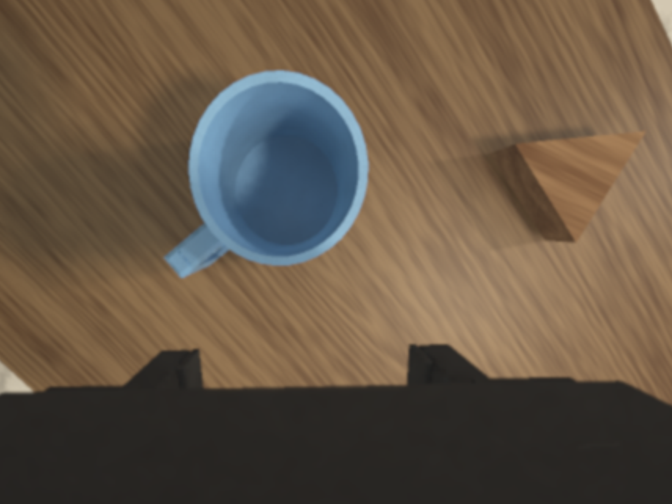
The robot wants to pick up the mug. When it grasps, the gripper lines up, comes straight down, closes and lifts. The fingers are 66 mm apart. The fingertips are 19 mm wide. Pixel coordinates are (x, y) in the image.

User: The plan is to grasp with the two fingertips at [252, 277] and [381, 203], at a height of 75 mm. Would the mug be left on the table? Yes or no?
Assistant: Yes
